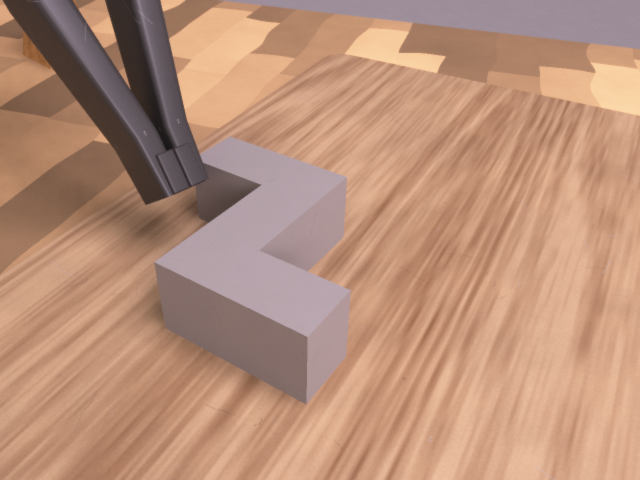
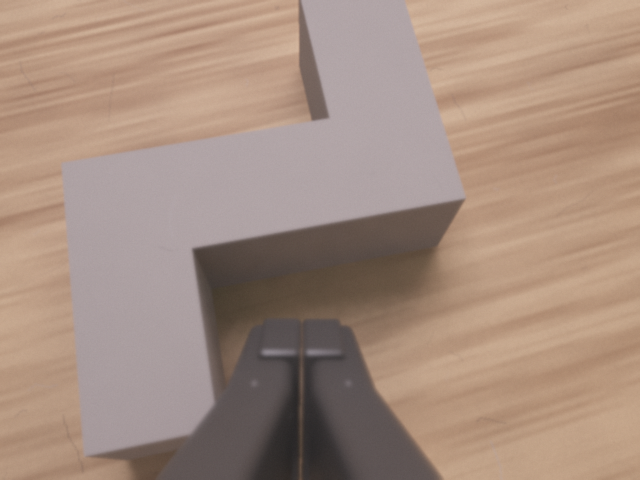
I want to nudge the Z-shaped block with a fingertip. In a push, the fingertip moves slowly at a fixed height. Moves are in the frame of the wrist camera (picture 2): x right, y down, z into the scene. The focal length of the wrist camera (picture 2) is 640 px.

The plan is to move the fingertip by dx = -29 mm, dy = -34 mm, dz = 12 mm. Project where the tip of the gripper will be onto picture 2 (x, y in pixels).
(173, 212)

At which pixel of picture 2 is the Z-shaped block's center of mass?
(267, 208)

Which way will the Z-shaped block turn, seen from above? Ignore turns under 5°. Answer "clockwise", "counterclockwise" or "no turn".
clockwise

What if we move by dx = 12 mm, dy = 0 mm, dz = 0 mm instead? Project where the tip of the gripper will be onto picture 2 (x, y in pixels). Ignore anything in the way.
(360, 378)

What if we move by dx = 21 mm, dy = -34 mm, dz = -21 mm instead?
(424, 202)

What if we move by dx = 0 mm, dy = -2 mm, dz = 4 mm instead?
(301, 367)
